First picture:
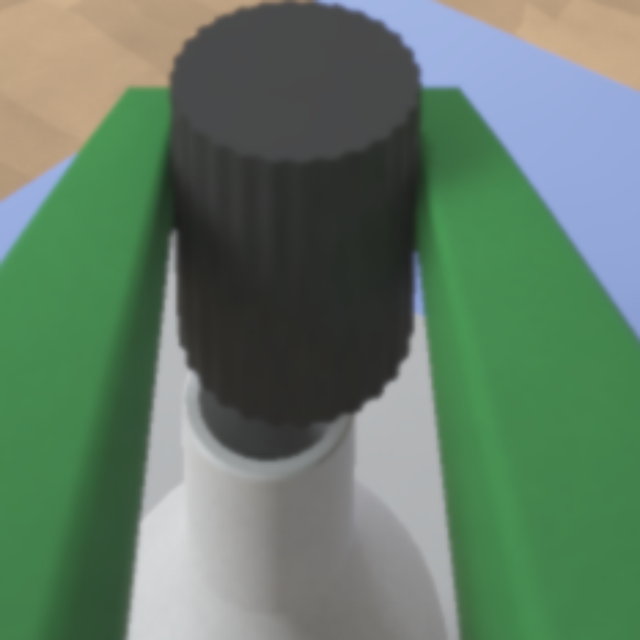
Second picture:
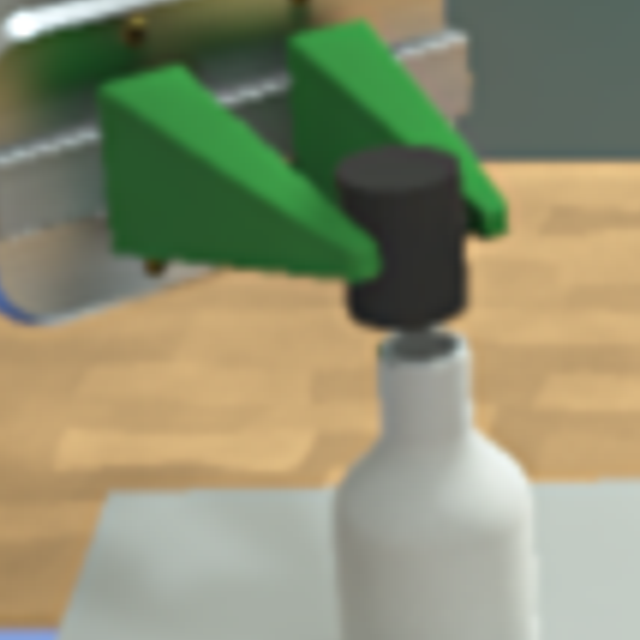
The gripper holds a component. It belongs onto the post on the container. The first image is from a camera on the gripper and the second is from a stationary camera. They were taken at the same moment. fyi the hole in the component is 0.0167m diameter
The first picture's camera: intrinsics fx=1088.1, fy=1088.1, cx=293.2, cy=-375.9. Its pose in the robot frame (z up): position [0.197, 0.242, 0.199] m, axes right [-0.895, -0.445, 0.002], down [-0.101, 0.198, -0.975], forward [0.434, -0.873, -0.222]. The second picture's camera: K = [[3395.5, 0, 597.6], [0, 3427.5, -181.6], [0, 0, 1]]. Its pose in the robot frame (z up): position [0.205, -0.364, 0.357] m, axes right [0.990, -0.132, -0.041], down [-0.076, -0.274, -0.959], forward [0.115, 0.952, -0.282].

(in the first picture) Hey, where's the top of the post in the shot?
(269, 392)
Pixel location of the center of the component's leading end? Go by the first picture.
(295, 314)
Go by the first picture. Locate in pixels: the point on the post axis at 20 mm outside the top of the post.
(268, 205)
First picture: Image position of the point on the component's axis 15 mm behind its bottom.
(295, 174)
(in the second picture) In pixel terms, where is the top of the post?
(421, 345)
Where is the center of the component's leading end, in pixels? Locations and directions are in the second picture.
(408, 306)
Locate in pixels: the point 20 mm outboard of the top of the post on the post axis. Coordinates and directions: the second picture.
(414, 237)
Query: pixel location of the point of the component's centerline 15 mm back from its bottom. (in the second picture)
(402, 223)
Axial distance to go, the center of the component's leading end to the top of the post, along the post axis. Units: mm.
8.1 mm
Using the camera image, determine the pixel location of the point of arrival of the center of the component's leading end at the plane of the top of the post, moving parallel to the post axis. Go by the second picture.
(410, 350)
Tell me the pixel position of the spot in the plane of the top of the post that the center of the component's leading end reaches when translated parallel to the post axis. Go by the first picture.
(295, 388)
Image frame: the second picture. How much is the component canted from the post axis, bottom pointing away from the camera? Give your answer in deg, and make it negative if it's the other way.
-1.1
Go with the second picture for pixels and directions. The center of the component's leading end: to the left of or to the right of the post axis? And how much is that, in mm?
Left, 1.9 mm
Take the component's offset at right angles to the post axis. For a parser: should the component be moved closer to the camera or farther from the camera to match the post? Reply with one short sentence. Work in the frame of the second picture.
It should be moved farther from the camera.
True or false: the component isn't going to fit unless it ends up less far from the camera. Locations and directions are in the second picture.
False
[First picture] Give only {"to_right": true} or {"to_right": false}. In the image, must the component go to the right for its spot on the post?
{"to_right": false}
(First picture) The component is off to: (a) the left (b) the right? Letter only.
b
